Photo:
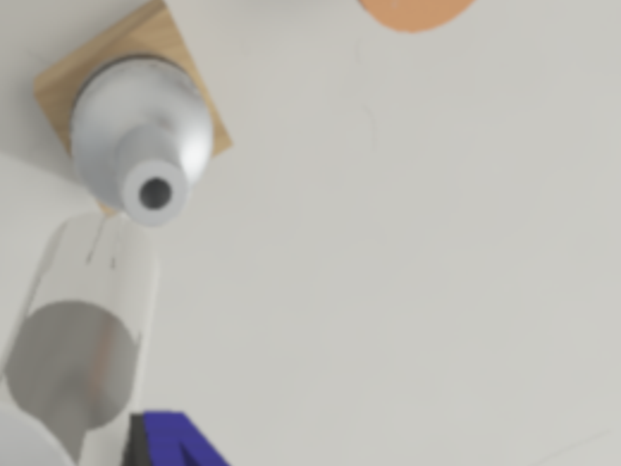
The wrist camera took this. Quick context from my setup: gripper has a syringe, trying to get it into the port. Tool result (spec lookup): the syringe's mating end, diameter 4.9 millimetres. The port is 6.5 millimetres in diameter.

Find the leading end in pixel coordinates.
(113, 219)
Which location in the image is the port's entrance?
(155, 194)
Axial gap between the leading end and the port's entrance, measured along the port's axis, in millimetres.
0.5 mm
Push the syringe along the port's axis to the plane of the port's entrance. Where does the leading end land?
(112, 218)
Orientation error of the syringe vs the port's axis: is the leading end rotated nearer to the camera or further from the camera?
further
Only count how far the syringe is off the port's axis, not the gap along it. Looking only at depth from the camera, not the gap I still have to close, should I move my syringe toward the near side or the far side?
Toward the near side.
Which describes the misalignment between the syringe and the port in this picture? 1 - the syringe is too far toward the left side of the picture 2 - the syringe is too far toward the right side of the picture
1
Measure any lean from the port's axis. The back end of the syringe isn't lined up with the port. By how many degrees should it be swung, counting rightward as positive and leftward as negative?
+9°
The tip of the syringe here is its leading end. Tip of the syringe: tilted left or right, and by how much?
Right by 9°
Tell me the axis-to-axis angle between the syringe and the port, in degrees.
10
